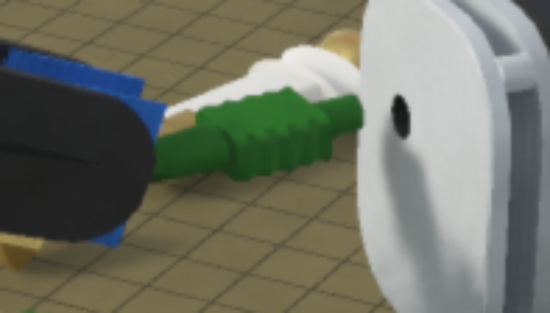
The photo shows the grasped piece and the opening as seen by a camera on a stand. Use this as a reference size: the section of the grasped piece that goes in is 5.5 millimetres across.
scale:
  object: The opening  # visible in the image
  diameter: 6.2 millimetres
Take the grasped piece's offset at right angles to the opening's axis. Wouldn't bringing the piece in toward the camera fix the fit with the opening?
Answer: Yes
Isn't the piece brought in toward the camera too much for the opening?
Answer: No
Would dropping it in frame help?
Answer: Yes
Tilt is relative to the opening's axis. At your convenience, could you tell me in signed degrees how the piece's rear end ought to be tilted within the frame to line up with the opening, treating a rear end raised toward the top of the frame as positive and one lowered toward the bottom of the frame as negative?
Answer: +4°
